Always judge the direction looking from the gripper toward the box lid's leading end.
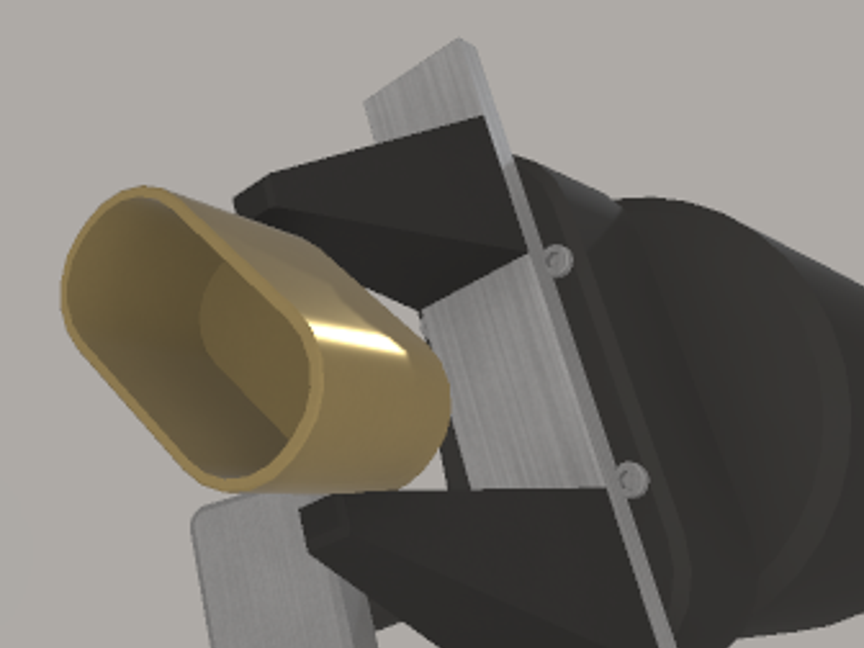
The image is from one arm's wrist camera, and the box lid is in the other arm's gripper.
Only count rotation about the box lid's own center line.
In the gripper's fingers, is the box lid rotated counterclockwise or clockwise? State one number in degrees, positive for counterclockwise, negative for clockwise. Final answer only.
-31
